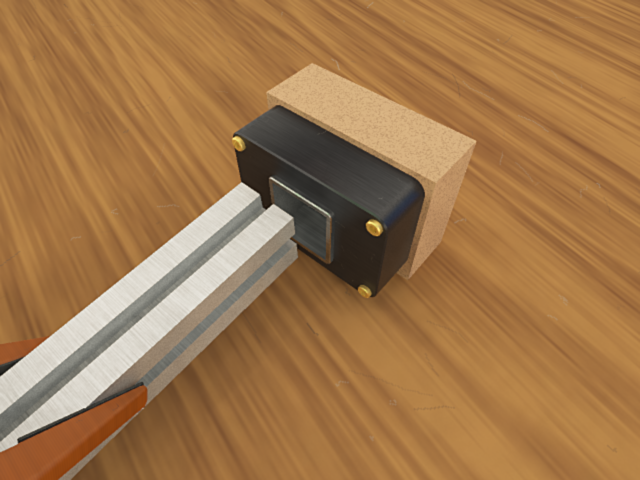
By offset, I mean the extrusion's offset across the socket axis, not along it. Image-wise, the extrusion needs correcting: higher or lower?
Lower

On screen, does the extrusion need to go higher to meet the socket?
No

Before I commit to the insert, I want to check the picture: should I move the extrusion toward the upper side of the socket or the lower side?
Move it toward the lower side in the picture.

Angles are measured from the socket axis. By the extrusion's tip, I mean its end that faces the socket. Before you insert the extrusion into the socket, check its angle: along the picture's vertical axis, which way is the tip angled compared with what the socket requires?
Up

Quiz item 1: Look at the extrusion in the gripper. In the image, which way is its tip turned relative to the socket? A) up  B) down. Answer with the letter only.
A

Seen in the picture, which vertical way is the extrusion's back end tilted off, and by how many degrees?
Down, 1.7°

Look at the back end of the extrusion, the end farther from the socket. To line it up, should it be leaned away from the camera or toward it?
Toward it

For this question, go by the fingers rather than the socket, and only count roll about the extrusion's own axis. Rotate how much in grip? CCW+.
+13.6°

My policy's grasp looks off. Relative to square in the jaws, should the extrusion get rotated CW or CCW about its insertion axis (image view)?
CCW

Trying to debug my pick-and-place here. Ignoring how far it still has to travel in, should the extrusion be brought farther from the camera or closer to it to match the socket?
Closer

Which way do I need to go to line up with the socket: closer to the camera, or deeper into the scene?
Closer to the camera.
